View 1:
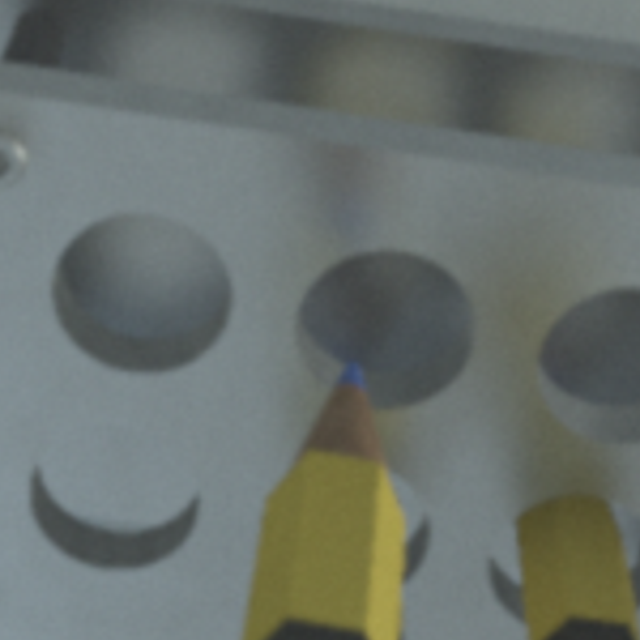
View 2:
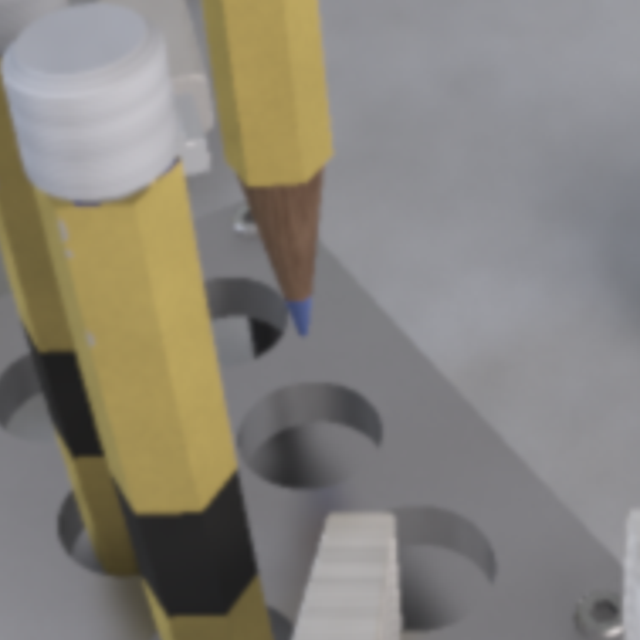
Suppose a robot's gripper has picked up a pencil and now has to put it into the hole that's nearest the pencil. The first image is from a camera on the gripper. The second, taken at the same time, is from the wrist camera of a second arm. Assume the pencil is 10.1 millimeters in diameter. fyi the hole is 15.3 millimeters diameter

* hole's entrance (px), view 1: (385, 331)
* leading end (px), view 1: (352, 367)
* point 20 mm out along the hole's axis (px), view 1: (388, 455)
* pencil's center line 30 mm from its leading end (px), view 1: (327, 577)
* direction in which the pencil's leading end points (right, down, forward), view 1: [0.11, -0.48, 0.87]
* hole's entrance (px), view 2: (309, 433)
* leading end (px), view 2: (303, 333)
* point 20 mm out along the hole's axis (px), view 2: (290, 291)
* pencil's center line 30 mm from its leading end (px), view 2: (268, 75)
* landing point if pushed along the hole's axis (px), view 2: (312, 407)
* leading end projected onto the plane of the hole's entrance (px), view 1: (352, 303)
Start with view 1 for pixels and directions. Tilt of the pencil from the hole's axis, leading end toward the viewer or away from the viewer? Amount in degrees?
away, 1.1°
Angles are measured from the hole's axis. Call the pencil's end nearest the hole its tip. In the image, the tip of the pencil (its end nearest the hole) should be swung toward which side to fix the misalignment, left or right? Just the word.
left
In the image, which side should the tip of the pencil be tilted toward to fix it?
Left
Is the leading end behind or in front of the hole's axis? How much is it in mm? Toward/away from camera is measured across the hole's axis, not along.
in front, 2.7 mm
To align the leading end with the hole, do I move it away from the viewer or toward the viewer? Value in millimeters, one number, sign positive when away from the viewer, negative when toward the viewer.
+2.7
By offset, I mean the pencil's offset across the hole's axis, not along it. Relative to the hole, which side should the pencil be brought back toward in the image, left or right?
Right
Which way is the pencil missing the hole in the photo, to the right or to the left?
It's missing it to the left.
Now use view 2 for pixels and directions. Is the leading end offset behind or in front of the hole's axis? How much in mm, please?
behind, 3.8 mm
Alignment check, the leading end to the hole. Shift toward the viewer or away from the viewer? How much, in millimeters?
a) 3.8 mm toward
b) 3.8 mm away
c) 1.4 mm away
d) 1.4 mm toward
a
